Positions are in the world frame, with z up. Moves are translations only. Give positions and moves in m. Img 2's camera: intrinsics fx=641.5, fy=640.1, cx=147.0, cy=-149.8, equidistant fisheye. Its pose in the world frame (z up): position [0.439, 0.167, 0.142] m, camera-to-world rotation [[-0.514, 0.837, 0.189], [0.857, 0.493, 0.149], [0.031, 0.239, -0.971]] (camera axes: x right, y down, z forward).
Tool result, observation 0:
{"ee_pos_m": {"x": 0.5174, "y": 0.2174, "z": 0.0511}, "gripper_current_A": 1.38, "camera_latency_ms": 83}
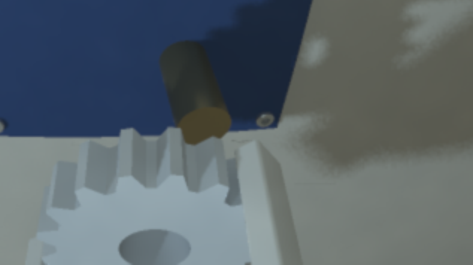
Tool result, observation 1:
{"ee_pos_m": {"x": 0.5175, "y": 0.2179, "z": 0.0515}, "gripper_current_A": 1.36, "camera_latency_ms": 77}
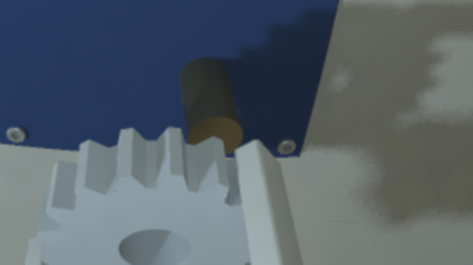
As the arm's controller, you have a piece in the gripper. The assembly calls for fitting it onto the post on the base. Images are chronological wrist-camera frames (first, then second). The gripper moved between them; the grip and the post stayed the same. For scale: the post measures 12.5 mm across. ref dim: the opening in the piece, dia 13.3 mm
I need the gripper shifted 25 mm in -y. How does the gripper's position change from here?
{"x": 0.0000, "y": -0.0250, "z": 0.0000}

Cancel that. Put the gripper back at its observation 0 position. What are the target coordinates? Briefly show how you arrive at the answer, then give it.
Now at {"x": 0.5175, "y": 0.2179, "z": 0.0515}
Move by {"x": -0.0001, "y": -0.0005, "z": -0.0004}
x: 0.5175 - 0.0001 = 0.5174
y: 0.2179 - 0.0005 = 0.2174
z: 0.0515 - 0.0004 = 0.0511
Answer: {"x": 0.5174, "y": 0.2174, "z": 0.0511}
